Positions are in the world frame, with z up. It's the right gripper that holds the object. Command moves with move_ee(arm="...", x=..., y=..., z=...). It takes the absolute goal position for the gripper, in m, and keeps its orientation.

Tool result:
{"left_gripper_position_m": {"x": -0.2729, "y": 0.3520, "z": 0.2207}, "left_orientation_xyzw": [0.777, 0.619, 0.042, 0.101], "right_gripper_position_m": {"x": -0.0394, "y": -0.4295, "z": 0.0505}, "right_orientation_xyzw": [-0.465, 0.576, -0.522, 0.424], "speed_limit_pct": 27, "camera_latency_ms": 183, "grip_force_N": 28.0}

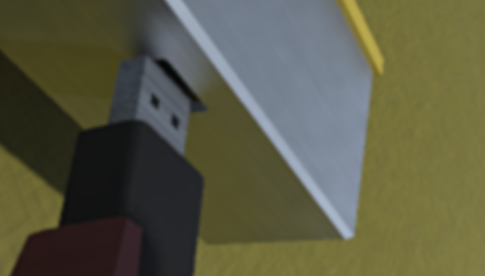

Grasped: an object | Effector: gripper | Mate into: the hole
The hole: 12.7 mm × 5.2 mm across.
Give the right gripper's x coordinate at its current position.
-0.0394
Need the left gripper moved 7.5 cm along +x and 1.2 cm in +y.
move_ee(arm="left", x=-0.1979, y=0.3640, z=0.2207)
